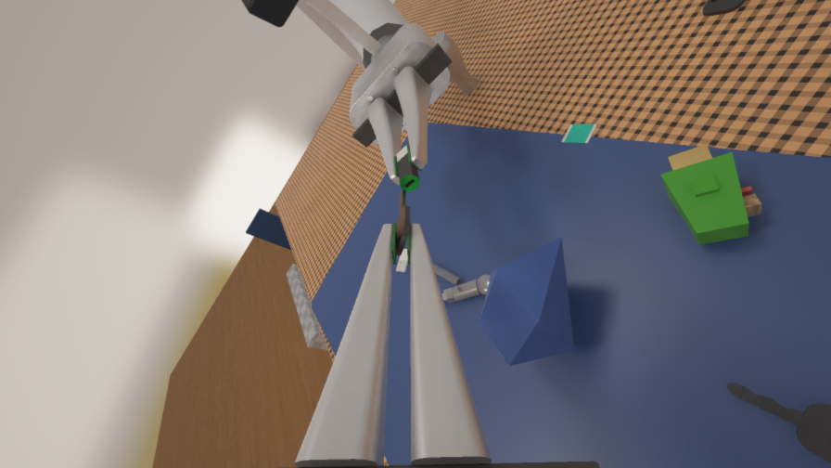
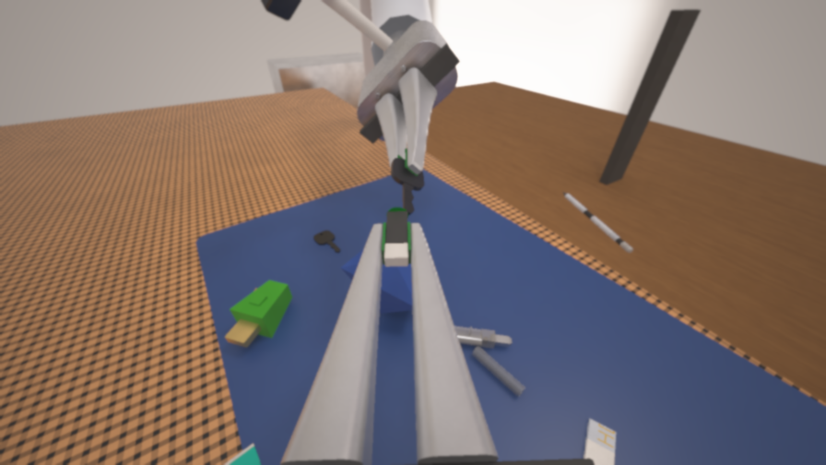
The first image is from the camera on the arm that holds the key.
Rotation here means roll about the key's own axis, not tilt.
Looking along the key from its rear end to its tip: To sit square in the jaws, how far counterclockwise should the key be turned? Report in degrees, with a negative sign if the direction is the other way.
+17

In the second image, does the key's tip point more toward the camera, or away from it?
toward

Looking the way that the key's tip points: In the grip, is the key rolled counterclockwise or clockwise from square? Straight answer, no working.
clockwise

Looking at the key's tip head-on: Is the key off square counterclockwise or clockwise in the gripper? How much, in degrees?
17° counterclockwise
